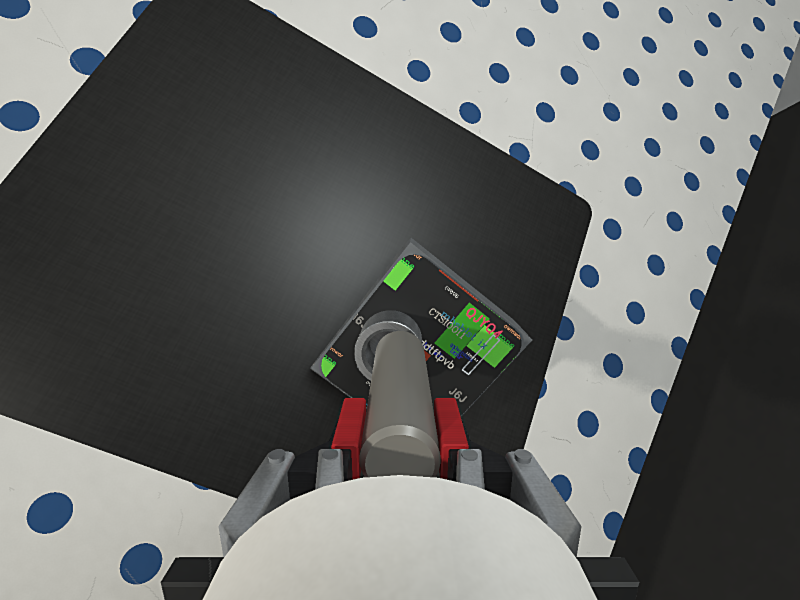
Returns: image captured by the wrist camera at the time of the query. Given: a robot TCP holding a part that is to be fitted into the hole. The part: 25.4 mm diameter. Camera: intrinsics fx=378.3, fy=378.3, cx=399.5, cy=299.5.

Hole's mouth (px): (388, 354)
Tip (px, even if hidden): (399, 352)
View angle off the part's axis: 23.4°
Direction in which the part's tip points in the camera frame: [0.00, -0.27, 0.96]
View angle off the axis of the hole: 21.5°
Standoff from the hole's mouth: 7.5 mm
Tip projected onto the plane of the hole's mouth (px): (400, 347)
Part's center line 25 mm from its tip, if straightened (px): (398, 371)
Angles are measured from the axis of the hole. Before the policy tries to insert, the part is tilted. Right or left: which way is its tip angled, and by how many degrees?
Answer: Left, 2.4 degrees
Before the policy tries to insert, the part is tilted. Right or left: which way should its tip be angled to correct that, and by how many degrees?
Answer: Right, 2.4 degrees
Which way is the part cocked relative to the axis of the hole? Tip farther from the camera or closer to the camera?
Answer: Closer
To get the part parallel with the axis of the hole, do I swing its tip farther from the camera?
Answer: Yes
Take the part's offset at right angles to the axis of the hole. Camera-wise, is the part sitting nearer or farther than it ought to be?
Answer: nearer
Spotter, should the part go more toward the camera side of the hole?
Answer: No
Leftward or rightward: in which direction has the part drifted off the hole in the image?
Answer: Rightward
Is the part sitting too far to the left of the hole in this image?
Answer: No
